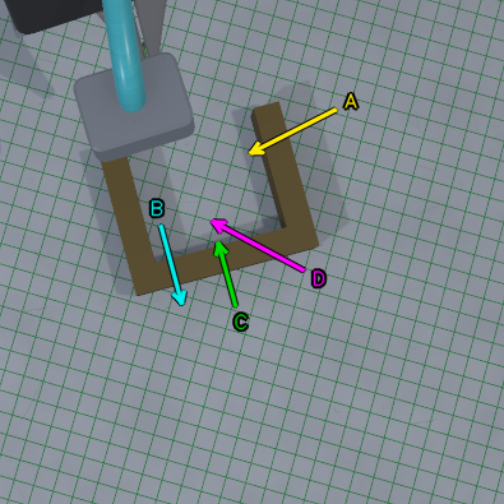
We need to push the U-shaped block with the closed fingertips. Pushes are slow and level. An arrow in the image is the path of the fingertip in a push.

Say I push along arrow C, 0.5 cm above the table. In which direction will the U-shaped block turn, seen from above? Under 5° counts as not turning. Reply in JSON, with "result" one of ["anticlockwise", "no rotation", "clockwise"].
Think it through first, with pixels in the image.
The push goes from (235, 305) to (218, 243).
In the image, it goes mostly up.
The center of mass is at (212, 218).
The push's line passes through the center of mass.
Pushing up, through the center of mass, slides it with almost no turn.
Answer: {"result": "no rotation"}
